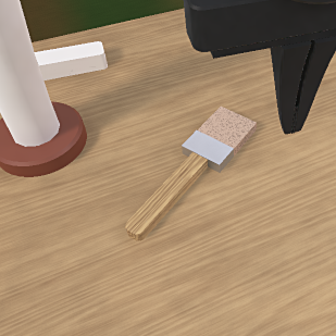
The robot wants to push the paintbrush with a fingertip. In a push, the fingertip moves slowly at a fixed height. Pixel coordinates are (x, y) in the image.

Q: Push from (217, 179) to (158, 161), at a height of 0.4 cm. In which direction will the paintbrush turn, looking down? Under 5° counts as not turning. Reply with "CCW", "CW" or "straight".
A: CW
